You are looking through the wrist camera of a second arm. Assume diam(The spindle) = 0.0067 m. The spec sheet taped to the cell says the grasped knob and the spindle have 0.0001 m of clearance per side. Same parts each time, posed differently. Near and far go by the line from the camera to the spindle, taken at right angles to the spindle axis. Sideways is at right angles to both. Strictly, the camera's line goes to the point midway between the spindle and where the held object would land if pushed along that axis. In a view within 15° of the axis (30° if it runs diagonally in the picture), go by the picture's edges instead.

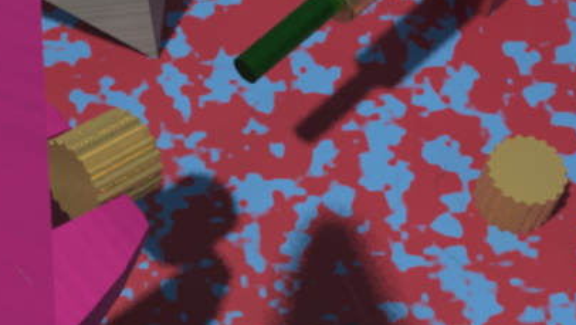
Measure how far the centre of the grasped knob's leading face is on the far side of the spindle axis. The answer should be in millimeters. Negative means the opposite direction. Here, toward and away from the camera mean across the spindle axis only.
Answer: 2.5

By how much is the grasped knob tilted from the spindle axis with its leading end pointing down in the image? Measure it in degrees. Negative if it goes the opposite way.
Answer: 10

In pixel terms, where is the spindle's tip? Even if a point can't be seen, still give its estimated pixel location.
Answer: (244, 71)

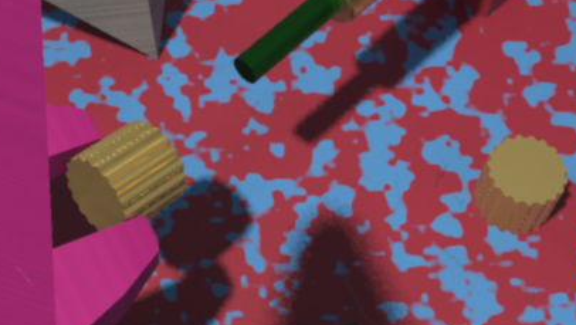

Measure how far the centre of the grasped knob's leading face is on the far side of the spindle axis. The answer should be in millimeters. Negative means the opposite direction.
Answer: 6.1

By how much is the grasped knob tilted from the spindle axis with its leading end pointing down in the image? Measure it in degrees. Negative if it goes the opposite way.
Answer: 6

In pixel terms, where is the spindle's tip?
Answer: (244, 71)

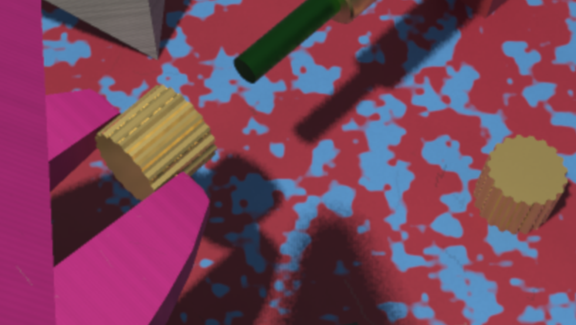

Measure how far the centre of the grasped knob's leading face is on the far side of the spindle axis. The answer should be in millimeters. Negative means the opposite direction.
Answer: 0.0

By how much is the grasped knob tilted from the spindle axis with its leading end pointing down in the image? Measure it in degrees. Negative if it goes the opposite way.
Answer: 0

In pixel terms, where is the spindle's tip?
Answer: (244, 71)

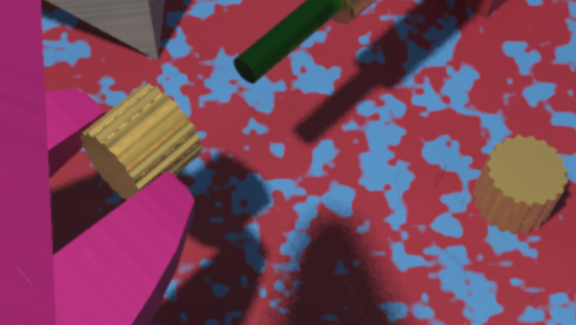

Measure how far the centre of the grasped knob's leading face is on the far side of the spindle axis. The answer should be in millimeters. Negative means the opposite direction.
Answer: 0.5

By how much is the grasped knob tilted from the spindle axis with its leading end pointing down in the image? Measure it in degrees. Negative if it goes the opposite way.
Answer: 0

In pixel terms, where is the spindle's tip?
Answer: (244, 71)

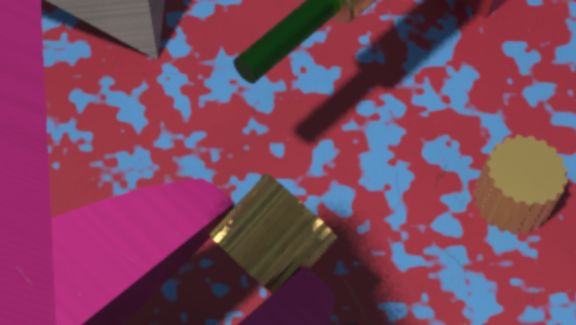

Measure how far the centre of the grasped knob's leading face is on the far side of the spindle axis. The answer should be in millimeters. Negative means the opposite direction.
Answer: -9.6

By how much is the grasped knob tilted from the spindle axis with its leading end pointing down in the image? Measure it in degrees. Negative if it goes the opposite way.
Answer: -6

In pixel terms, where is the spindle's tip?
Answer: (244, 71)

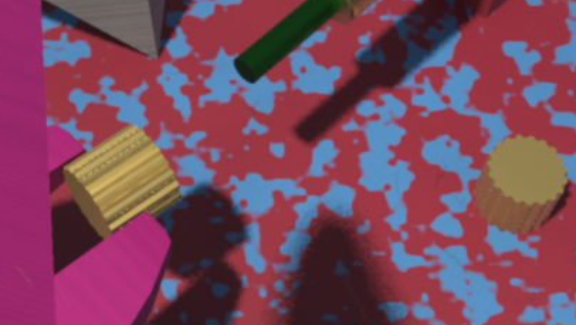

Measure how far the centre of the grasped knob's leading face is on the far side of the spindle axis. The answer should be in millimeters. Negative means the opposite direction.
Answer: 3.5

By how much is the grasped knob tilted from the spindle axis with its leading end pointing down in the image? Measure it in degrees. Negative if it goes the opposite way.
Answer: 6

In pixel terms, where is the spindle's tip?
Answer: (244, 71)

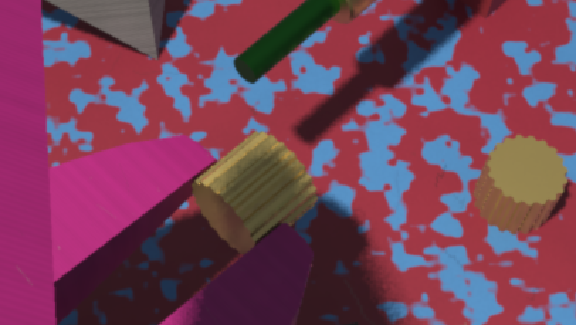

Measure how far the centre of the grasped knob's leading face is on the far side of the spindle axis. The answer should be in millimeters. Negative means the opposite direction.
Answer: -7.8

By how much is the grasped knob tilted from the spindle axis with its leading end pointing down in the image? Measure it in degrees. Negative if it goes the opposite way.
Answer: 1

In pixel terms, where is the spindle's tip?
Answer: (244, 71)

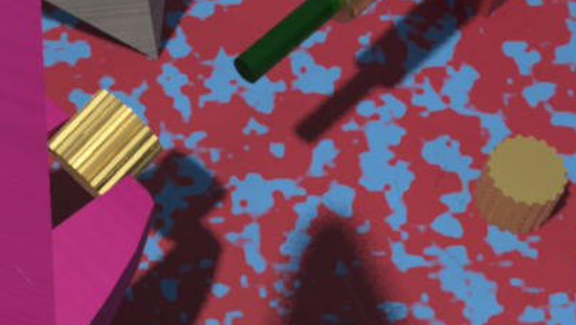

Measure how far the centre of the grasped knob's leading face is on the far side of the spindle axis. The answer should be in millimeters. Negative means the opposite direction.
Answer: 9.8

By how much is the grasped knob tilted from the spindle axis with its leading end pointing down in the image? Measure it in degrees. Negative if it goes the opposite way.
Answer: -6

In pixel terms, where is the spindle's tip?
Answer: (244, 71)
